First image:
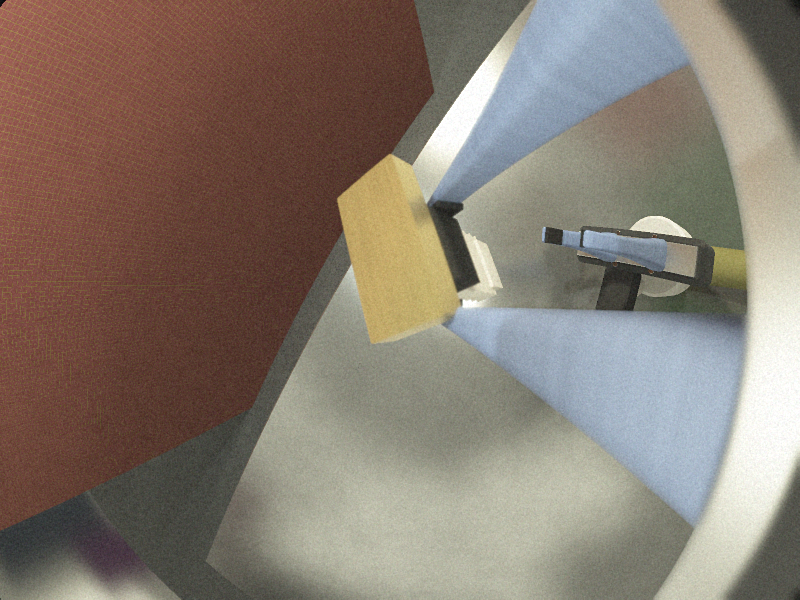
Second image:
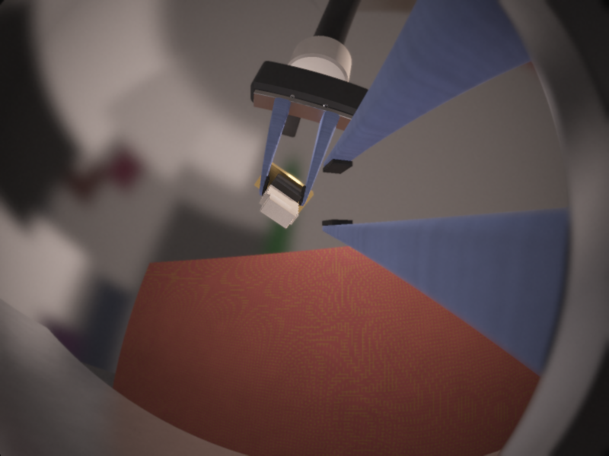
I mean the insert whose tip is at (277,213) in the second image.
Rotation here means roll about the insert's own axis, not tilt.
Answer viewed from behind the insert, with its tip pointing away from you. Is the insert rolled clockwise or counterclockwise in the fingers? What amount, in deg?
Counterclockwise, 21°
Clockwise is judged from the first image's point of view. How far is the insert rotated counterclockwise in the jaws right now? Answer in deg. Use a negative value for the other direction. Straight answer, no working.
21
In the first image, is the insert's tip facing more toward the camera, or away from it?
Away
